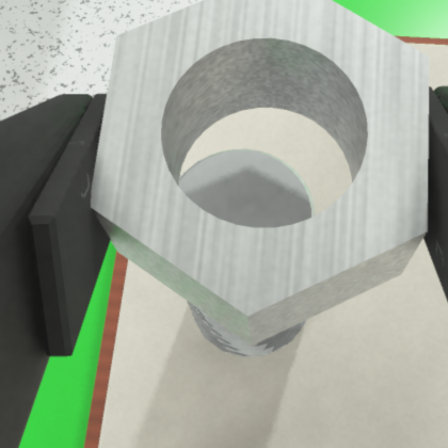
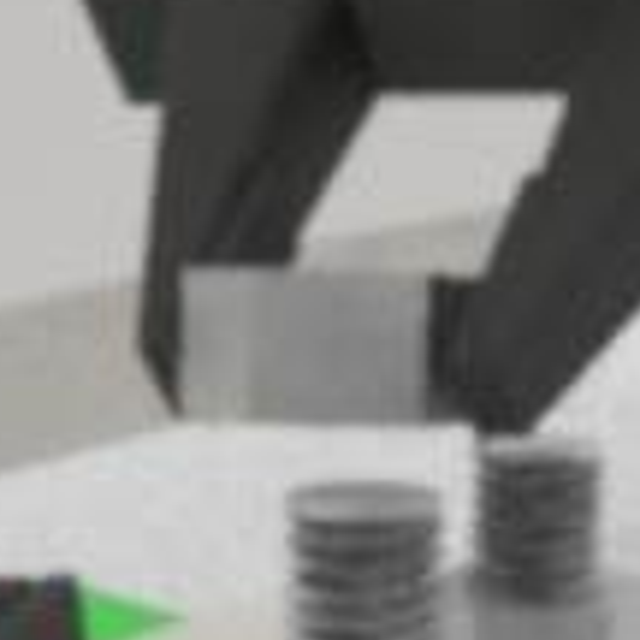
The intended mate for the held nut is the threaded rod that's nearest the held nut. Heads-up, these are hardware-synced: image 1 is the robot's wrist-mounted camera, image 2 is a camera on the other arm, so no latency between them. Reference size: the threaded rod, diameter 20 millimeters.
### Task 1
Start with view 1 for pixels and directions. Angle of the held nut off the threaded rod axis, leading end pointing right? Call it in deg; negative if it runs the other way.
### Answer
-0.6
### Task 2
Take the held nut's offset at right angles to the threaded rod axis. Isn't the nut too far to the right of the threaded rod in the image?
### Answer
Yes
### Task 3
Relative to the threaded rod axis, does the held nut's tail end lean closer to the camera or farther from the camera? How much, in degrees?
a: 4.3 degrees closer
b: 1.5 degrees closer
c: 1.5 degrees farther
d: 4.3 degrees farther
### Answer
a
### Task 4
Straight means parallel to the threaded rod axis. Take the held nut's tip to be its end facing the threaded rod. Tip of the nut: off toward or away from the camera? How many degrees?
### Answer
Away, 4.3°
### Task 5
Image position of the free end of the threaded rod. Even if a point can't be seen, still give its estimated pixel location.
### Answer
[239, 215]
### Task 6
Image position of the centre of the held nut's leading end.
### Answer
[265, 186]
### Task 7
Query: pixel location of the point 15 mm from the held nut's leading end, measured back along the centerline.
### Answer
[264, 136]
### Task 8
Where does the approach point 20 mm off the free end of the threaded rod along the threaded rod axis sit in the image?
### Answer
[229, 144]
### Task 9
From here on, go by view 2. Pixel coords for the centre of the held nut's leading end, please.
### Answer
[338, 419]
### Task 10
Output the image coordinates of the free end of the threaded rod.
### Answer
[364, 492]
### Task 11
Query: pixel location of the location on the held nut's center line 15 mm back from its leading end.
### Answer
[343, 289]
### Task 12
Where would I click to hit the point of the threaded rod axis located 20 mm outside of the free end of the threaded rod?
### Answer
[367, 320]
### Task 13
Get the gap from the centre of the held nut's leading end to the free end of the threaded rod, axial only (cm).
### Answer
0.84 cm
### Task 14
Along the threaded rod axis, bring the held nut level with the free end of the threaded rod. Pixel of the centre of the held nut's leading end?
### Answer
[337, 490]
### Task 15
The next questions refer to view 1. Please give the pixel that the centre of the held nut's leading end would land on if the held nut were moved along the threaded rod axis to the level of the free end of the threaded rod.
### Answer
[266, 213]
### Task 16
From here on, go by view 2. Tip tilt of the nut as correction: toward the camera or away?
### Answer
As correction, the tip should be tilted 4.3° away from the camera.
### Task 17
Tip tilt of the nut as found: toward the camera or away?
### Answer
As found, the tip is tilted 4.3° toward the camera.
